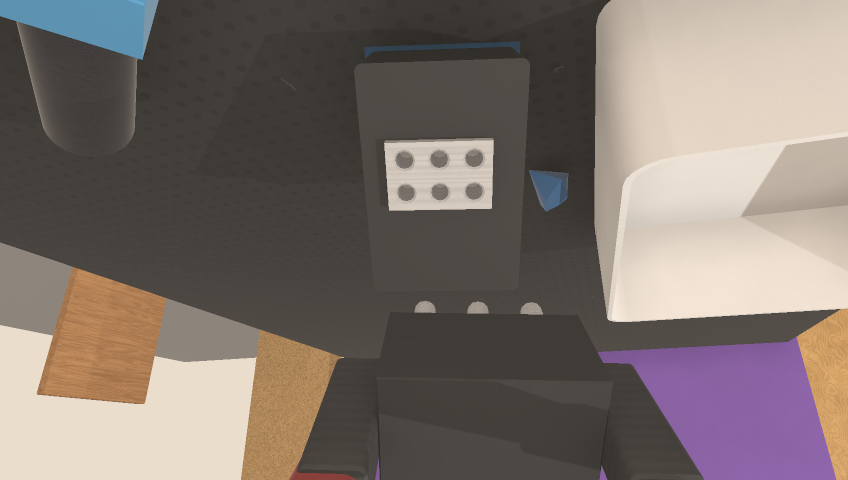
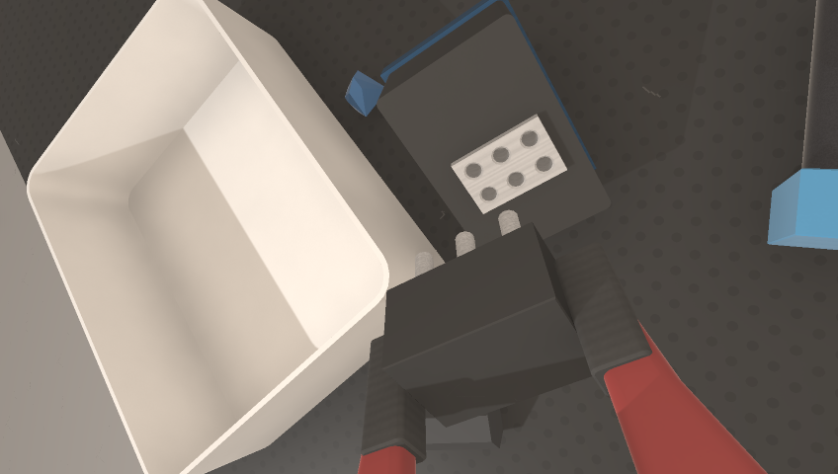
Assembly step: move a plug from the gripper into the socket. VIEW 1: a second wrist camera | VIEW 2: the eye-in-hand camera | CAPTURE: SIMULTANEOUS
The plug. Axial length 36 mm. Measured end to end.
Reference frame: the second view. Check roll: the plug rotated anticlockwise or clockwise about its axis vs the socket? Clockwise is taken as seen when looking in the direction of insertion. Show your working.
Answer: Across its leading end, its midline runs from (430, 275) to (524, 231)
Matched to the socket, that would run from (431, 276) to (524, 230)
So it's rolled about 2° clockwise
Answer: clockwise
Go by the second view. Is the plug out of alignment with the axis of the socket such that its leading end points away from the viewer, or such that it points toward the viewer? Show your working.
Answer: Leading end at (476, 254)
30 mm back along its center line: (490, 346)
If it were straight, that would be at (481, 335)
The difference has a component of 12.3 px away from the viewer
At about 3.59 px/mm, that's 12.3 / 3.59 = 3.4 mm
Its back end leans asin(3.4 / 30) = 7° that way, so its leading end points toward the viewer
Answer: toward
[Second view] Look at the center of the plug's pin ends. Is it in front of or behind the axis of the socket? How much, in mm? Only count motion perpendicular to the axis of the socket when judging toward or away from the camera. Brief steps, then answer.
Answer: The second view: leading end at (476, 254), socket at (508, 168)
The first view: leading end at (476, 334), socket at (439, 176)
Let g be the gap along the axis, d the offset away from the second view's camera, and s the offset to the right in the second view
s ≈ -13.7 mm
In the second view it looks 19.5 mm out along the axis: 0.42 g + 0.91 d + 0.08 s = 19.5
In the first view it looks 36.1 mm out along the axis: 0.32 g - 0.89 d - 0.31 s = 36.1
Solving: g = 71.2 mm, d = -10.2 mm
Answer: 10.2 mm in front
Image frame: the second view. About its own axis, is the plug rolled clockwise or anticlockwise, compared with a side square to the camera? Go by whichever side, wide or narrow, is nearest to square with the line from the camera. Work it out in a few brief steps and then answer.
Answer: Across its leading end, its midline runs from (430, 275) to (524, 231)
Square to the camera, that would run from (423, 262) to (529, 246)
So it's rolled about 22° anticlockwise
Answer: anticlockwise
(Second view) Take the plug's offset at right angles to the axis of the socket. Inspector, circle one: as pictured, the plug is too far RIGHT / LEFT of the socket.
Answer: Left
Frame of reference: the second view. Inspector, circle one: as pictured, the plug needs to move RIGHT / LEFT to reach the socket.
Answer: Right
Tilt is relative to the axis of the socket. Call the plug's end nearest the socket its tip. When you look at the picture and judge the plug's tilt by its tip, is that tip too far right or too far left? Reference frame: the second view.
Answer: The tip is too far left.
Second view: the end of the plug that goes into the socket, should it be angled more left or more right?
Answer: right
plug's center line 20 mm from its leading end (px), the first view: (483, 385)
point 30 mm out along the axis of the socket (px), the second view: (517, 205)
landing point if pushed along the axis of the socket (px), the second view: (469, 150)
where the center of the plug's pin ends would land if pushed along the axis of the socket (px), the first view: (465, 214)
